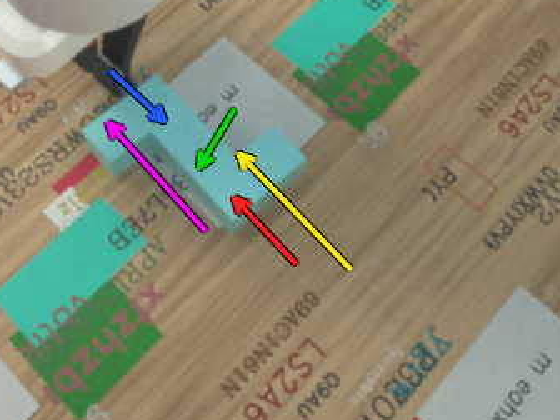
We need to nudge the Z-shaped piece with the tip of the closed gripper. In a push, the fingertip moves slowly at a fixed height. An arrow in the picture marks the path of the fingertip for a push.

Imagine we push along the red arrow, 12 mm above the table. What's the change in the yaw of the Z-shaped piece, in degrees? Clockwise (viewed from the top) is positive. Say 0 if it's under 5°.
0
